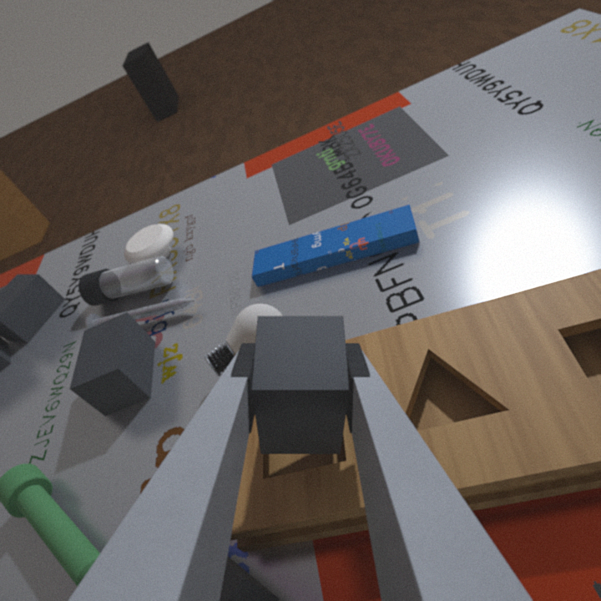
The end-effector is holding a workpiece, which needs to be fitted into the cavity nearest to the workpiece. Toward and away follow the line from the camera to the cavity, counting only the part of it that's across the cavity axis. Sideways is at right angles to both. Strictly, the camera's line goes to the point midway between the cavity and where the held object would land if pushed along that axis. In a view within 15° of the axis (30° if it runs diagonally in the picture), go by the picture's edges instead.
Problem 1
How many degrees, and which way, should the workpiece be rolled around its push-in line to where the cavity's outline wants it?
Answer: 3° counterclockwise.

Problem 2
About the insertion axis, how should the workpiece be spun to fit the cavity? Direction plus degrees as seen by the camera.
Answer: CCW 3°

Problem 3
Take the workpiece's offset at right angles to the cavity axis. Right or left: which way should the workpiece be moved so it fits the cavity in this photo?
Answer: left

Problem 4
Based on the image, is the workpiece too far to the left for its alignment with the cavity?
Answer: No

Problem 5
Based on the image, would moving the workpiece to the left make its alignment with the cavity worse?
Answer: No

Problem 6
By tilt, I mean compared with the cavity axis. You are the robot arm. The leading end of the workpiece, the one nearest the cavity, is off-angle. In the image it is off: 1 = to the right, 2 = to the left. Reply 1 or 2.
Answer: 2

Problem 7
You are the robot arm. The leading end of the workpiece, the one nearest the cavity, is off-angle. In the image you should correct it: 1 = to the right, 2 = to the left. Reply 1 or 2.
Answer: 1

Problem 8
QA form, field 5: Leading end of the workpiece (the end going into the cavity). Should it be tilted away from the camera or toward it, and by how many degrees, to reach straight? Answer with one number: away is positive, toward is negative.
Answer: -13°
